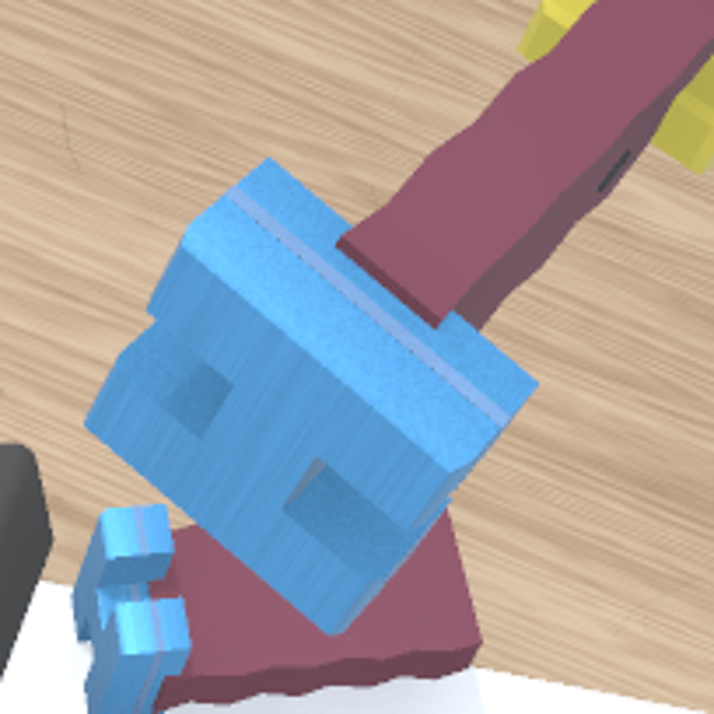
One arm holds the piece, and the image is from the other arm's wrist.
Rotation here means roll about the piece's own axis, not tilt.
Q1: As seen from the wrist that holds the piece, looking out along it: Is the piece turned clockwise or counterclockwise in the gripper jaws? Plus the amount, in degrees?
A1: counterclockwise, 6°
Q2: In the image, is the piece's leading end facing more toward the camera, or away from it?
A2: toward
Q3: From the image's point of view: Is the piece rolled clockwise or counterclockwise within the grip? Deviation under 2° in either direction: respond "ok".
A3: clockwise
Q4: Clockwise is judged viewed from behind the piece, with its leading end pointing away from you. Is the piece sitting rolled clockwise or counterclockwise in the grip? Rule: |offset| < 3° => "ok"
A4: counterclockwise
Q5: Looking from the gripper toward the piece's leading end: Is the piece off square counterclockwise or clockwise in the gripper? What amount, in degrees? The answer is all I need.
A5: counterclockwise, 6°
